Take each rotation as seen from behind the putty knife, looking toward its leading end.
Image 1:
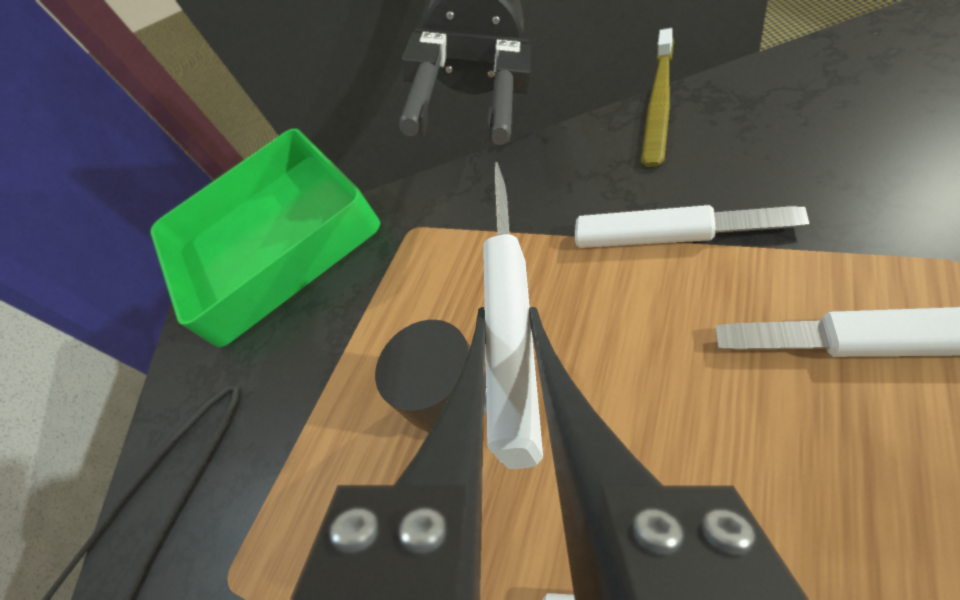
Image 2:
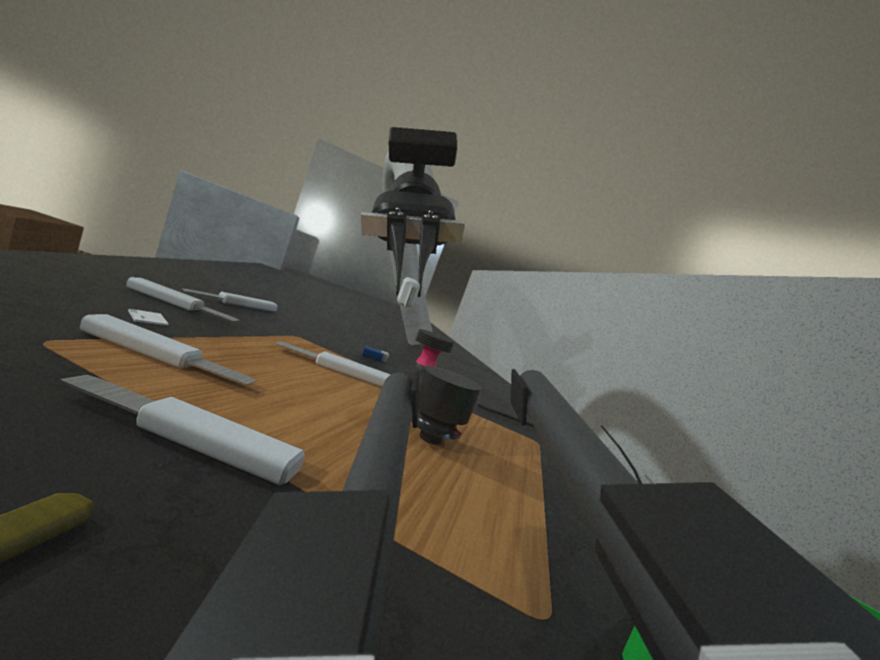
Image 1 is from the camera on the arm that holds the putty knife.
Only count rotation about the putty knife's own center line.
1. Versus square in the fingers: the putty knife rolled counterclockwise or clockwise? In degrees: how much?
16 degrees counterclockwise
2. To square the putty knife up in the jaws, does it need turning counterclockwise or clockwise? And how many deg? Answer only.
16 degrees clockwise
